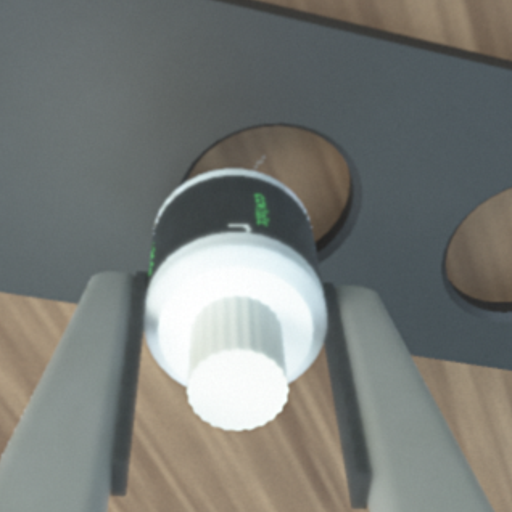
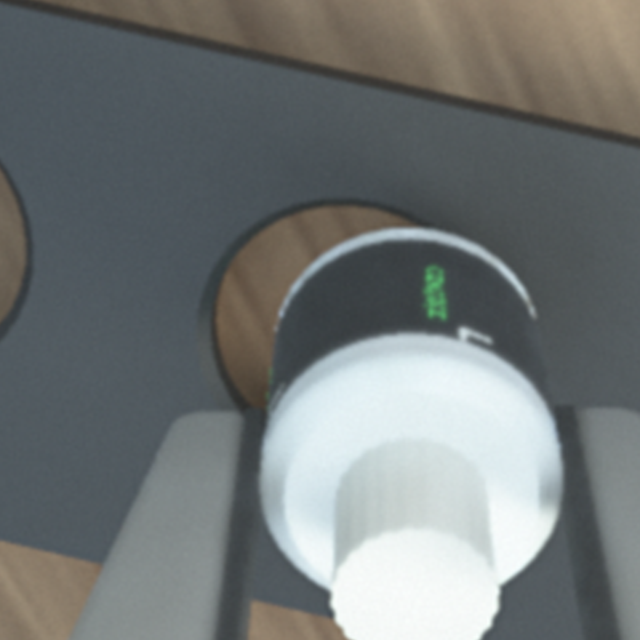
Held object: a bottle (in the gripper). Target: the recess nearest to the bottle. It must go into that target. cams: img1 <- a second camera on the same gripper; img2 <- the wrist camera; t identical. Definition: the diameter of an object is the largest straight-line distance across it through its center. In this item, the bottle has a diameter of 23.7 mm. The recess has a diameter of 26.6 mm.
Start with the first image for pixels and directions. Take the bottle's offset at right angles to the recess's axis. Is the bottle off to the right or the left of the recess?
It's off to the left.
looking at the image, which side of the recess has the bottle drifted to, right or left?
left
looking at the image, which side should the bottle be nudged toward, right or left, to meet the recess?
right
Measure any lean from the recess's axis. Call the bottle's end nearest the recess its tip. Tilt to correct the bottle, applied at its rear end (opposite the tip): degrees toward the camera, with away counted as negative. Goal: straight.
-7.9°
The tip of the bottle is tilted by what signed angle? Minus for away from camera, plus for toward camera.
-7.9°
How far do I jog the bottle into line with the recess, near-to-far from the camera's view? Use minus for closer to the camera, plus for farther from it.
-1 mm
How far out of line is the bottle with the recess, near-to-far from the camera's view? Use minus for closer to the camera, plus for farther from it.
+1 mm
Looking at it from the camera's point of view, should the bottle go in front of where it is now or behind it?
front
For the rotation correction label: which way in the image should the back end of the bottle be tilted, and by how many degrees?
Right, 4.3°
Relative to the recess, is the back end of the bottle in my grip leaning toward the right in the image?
No
